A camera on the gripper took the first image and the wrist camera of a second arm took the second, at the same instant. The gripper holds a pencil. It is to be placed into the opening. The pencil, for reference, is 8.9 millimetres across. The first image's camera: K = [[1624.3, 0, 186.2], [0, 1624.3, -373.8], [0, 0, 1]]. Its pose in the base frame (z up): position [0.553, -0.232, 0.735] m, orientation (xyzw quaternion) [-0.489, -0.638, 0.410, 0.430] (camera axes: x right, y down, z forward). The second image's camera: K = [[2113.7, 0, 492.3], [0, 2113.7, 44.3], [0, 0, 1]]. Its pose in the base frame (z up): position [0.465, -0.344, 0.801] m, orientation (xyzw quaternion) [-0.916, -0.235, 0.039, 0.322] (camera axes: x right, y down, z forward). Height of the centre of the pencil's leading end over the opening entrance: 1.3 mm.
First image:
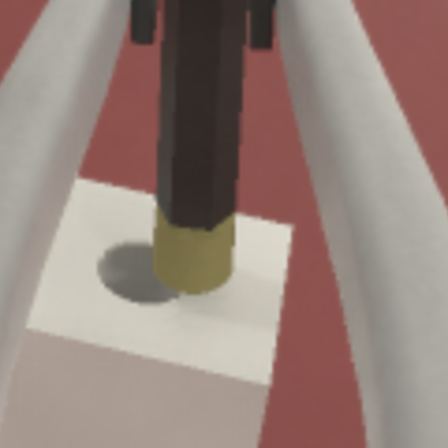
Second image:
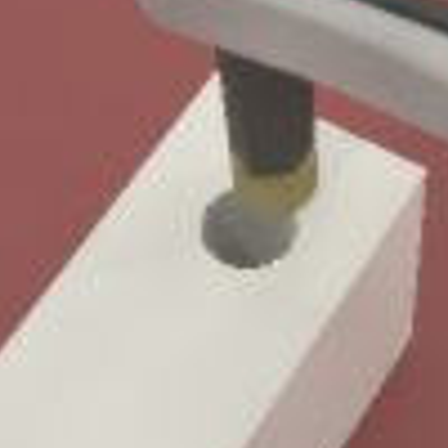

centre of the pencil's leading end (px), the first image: [192, 273]
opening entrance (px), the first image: [143, 271]
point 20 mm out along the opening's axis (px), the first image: [169, 117]
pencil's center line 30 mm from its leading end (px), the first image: [203, 34]
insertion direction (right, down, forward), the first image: [-0.15, 0.94, 0.29]
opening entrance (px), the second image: [249, 226]
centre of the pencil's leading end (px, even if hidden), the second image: [276, 182]
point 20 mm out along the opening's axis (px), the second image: [246, 115]
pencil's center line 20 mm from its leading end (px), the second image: [266, 86]
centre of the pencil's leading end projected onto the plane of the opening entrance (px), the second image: [276, 189]
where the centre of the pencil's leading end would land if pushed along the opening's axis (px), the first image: [190, 282]
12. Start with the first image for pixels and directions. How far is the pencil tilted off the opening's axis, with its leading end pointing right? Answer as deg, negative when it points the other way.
6
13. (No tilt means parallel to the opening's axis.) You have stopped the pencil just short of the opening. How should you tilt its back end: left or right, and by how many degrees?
Right, 6°
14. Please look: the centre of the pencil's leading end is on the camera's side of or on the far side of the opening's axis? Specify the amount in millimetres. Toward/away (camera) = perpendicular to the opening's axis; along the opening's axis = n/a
0 mm
